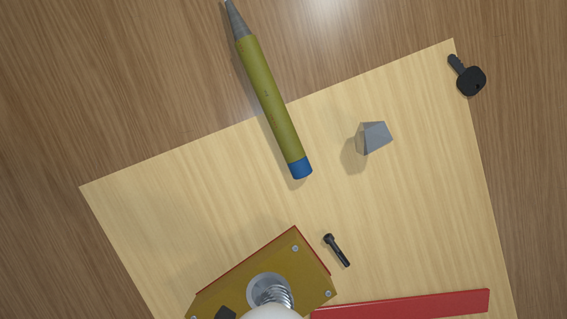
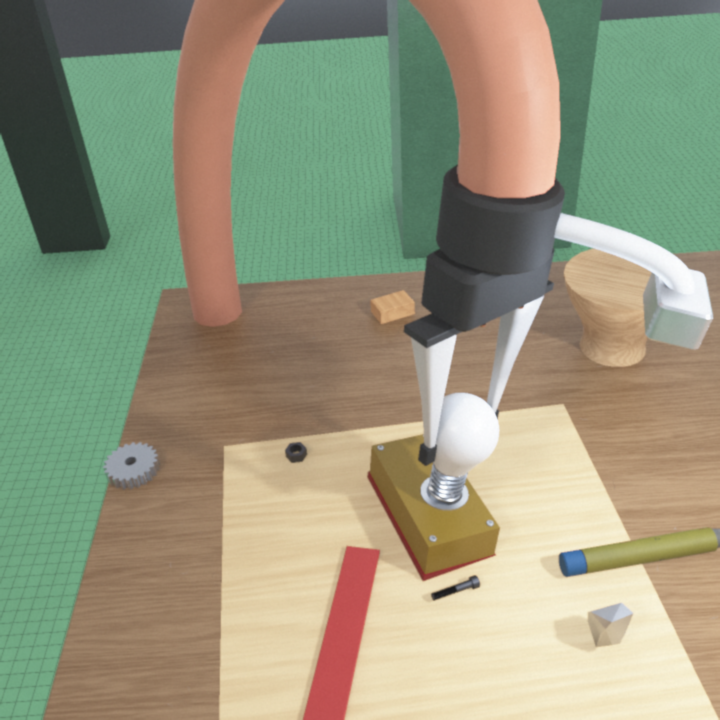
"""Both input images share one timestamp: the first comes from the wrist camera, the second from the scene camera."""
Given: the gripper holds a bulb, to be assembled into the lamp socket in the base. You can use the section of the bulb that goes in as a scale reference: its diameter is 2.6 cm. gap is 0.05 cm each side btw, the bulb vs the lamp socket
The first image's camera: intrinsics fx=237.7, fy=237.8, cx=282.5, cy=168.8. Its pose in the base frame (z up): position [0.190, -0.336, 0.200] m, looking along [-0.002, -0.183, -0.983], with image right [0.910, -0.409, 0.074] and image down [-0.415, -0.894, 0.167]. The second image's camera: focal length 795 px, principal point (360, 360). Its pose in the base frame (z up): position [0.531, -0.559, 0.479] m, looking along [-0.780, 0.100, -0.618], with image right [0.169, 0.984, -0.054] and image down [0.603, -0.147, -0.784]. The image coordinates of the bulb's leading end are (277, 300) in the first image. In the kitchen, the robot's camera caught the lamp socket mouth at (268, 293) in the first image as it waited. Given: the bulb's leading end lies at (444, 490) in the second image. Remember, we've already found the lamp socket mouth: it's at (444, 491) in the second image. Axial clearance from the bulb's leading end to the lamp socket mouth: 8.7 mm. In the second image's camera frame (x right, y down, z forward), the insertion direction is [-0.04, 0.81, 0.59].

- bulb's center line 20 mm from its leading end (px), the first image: (275, 317)
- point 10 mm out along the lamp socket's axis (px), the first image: (267, 302)
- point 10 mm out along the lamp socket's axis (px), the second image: (445, 482)
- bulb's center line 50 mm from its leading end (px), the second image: (458, 438)
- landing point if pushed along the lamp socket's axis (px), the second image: (443, 498)
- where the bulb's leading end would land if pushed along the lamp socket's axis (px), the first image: (277, 293)

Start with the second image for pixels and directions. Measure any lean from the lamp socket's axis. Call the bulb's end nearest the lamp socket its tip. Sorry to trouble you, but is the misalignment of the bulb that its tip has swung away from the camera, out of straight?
No

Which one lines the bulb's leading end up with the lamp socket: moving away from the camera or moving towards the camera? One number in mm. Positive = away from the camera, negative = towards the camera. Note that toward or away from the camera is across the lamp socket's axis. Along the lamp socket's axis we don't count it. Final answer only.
7

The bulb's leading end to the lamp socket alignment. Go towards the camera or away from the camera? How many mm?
away, 7 mm

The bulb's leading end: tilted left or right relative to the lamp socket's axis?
left

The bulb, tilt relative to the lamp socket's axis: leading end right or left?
left
